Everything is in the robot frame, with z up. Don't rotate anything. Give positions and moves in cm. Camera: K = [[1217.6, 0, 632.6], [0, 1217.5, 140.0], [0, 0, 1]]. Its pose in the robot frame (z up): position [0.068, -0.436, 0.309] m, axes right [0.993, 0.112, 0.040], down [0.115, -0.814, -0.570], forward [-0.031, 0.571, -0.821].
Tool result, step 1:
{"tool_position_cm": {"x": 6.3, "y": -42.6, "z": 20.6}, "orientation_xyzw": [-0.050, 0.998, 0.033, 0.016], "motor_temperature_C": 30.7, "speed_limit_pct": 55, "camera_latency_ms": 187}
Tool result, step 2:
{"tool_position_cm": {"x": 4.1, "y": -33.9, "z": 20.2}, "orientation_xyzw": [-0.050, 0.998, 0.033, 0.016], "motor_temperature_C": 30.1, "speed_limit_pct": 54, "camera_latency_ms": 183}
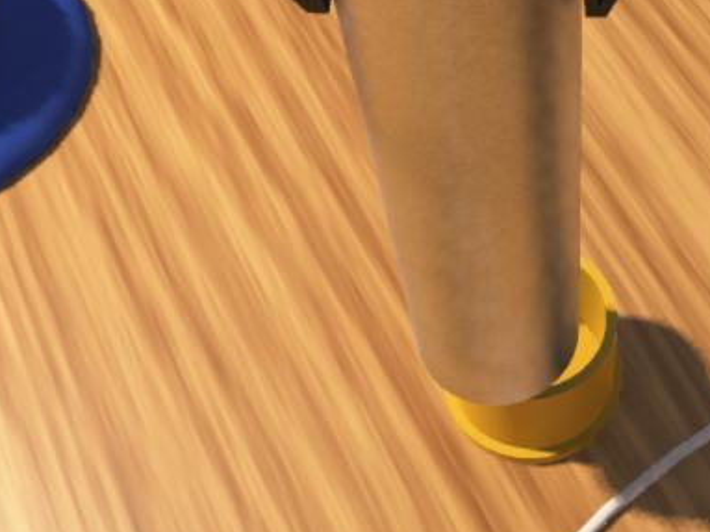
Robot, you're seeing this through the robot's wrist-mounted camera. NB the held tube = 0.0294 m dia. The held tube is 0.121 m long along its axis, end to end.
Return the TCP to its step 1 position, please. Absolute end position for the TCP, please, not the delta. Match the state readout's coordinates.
{"x": 6.3, "y": -42.6, "z": 20.6}
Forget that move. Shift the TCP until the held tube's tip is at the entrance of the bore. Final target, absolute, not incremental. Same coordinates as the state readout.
{"x": 4.5, "y": -32.9, "z": 18.7}
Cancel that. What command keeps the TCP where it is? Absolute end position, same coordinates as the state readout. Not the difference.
{"x": 4.1, "y": -33.9, "z": 20.2}
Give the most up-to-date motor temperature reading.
30.1 C
